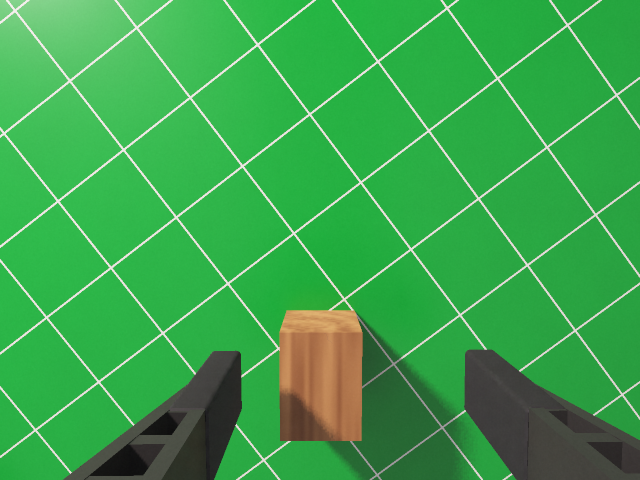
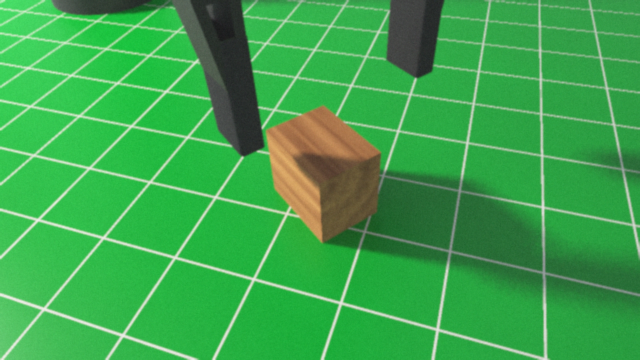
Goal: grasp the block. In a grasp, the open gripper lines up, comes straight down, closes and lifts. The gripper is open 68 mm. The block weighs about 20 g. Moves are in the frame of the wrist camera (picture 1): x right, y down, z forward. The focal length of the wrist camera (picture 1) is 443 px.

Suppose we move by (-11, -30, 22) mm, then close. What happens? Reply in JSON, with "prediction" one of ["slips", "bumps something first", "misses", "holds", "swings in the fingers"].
{"prediction": "misses"}

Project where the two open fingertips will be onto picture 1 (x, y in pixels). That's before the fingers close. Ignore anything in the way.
(221, 277) and (413, 276)

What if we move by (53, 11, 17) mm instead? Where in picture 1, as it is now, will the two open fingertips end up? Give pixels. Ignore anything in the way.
(404, 397) and (602, 396)
